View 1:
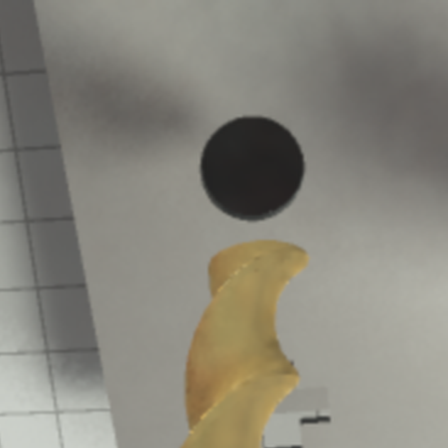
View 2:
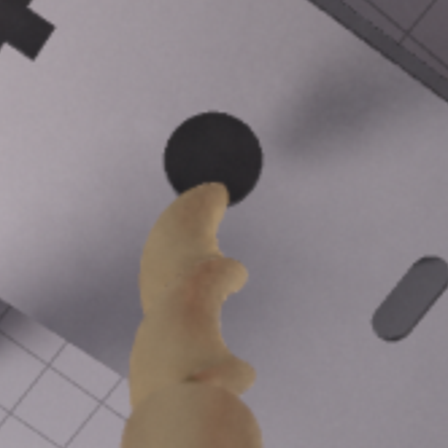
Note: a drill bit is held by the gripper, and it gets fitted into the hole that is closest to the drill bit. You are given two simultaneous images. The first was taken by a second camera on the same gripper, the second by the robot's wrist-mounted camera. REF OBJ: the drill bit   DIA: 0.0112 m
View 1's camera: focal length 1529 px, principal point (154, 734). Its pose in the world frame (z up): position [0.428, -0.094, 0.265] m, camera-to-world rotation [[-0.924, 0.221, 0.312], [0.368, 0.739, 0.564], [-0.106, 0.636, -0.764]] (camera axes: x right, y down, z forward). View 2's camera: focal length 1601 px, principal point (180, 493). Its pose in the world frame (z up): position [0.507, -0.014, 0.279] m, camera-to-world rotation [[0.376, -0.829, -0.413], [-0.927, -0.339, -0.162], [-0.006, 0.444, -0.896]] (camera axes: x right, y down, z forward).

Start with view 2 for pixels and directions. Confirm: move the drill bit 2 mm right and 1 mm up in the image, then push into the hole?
Yes. It's already straight, so go ahead.
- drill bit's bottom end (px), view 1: (258, 262)
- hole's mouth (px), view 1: (252, 169)
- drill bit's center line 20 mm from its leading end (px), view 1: (246, 344)
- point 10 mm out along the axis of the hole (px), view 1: (247, 199)
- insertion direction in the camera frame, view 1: [0.11, -0.64, 0.76]
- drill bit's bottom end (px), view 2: (194, 223)
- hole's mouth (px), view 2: (213, 161)
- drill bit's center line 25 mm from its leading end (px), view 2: (193, 293)
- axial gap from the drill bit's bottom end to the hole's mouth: 25 mm
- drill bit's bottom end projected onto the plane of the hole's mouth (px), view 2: (193, 166)
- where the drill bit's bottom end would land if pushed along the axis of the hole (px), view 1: (269, 181)

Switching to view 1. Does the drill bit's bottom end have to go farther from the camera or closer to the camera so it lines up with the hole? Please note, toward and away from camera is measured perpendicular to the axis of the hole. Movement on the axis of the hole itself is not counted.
closer
